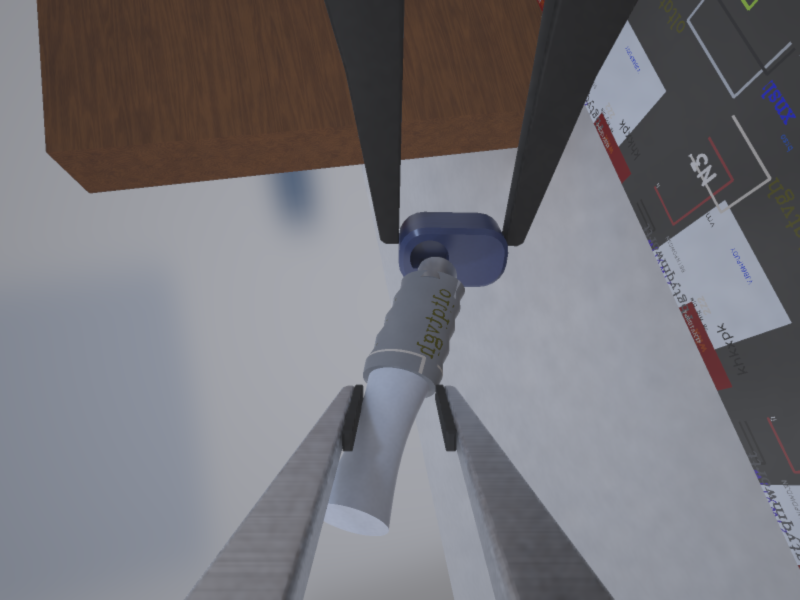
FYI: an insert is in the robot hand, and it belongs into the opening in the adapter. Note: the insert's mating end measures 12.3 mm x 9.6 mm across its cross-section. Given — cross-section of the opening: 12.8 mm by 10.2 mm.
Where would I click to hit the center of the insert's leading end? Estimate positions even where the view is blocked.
(437, 272)
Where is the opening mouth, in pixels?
(429, 258)
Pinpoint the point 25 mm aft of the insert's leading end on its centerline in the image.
(419, 324)
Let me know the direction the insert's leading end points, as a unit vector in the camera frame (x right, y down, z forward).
[0.26, -0.61, 0.75]
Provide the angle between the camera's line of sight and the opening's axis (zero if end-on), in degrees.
26.0
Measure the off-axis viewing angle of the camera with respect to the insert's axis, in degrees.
36.5
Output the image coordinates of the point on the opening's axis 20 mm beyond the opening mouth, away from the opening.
(433, 288)
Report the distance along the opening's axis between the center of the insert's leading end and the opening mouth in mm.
9 mm
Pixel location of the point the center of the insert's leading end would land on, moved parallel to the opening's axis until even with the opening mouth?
(435, 259)
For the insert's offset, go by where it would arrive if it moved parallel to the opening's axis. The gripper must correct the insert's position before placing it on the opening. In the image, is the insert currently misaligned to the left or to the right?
To the right
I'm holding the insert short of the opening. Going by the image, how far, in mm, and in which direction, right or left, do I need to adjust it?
2 mm, left
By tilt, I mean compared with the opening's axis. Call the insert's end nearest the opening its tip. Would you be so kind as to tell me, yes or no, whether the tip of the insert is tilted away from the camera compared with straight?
No
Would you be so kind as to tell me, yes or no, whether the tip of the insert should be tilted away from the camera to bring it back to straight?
Yes
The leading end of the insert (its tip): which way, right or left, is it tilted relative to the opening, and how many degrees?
Right, 16.3°
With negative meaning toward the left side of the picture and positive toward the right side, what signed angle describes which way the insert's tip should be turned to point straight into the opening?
-16.3°
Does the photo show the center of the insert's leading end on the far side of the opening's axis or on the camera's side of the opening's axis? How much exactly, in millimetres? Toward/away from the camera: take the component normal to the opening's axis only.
1 mm to the far side
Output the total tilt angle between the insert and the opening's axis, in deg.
17.2
